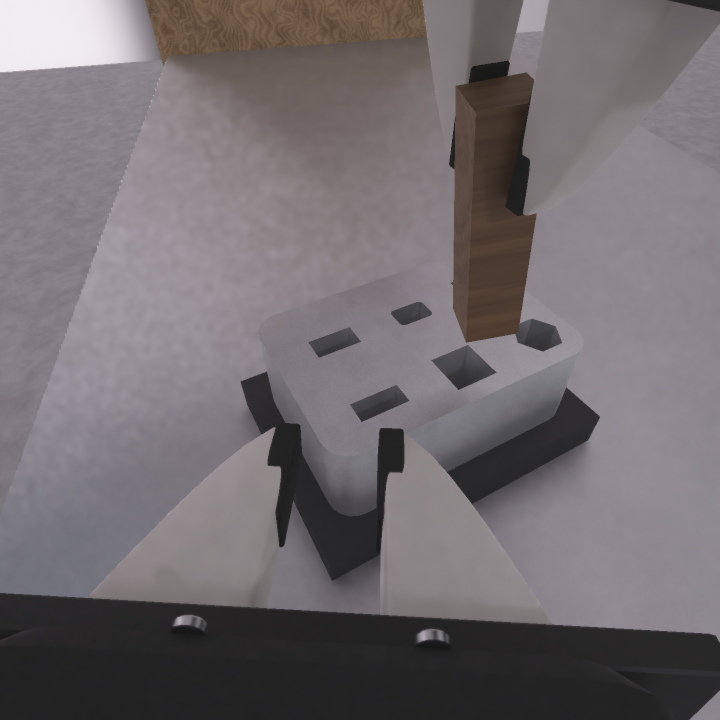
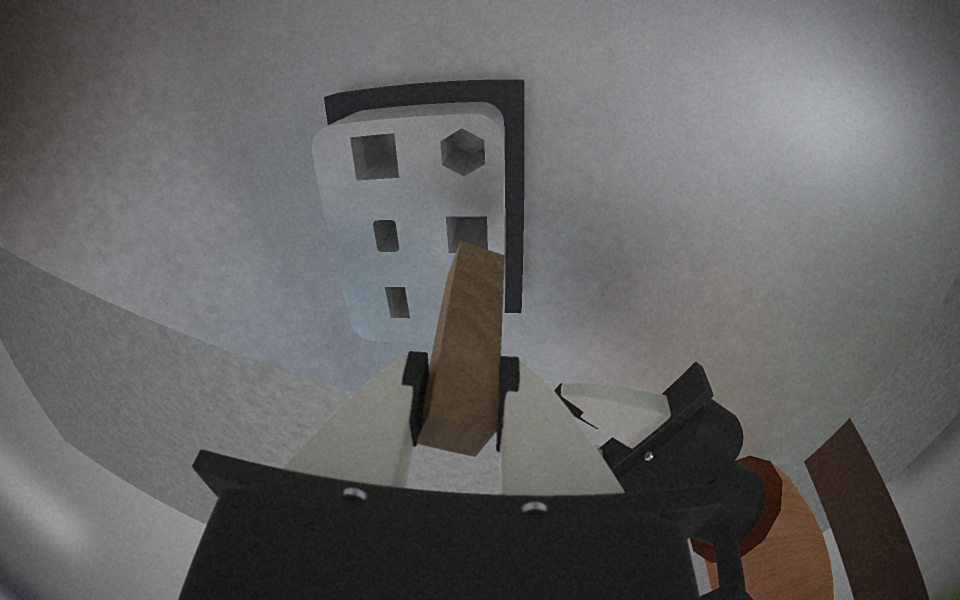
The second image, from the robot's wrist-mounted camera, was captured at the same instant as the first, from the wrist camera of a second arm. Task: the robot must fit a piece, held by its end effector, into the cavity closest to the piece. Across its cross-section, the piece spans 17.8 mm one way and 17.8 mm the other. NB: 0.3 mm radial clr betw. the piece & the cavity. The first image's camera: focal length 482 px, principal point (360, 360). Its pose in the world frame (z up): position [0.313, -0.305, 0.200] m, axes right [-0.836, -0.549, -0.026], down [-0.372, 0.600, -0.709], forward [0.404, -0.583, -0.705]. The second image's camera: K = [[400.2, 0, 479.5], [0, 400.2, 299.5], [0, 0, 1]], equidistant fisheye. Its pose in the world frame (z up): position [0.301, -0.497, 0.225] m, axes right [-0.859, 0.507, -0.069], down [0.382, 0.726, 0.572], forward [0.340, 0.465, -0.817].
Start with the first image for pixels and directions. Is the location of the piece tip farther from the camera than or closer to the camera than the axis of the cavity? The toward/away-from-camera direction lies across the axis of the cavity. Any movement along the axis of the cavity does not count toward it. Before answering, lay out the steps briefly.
The first image: tip at (484, 320), cavity at (463, 366)
The second image: tip at (475, 265), cavity at (467, 235)
Let g be the gap along the axis, d the offset away from the first image's camera, and s the offset to the right in the first image
s ≈ 4.3 mm
In the first image it looks 17.1 mm out along the axis: 0.71 g + 0.7 d - 0.01 s = 17.1
In the second image it looks 11.0 mm out along the axis: 0.44 g - 0.45 d - 0.77 s = 11.0
Solving: g = 28.3 mm, d = -4.2 mm
Answer: Closer
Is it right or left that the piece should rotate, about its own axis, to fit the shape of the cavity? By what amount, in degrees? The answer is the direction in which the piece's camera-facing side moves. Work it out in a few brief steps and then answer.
Across its tip, its midline runs from (459, 325) to (509, 315)
Matched to the cavity, that would run from (463, 331) to (504, 310)
So it's rolled about 21° left
Answer: 21° right
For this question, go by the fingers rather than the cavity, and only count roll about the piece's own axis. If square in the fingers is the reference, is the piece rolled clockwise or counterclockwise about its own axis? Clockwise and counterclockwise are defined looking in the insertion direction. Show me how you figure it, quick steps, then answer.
Across its tip, its midline runs from (459, 325) to (509, 315)
Square in the fingers, that would run from (462, 330) to (505, 310)
So it's rolled about 18° clockwise
Answer: Clockwise
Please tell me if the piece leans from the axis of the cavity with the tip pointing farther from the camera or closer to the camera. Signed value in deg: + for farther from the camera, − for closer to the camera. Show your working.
Tip at (484, 320)
50 mm back along its center line: (494, 188)
If it were straight, that would be at (512, 182)
The difference has a component of 6.8 px closer to the camera
At about 1.61 px/mm, that's 6.8 / 1.61 = 4.2 mm
Its back end leans asin(4.2 / 50) = 5° that way, so its tip points farther from the camera
Answer: +5
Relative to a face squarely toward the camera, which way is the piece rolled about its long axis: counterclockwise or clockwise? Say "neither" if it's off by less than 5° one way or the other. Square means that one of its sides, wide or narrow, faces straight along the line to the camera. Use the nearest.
Counterclockwise
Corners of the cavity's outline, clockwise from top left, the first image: (431, 360), (468, 344), (496, 372), (458, 390)
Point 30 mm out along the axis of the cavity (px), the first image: (474, 307)
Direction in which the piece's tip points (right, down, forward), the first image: [0.13, 0.66, 0.74]
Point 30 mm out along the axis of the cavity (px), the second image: (459, 268)
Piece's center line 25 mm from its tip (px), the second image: (469, 308)
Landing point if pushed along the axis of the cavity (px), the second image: (480, 234)
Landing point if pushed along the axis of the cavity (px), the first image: (473, 375)
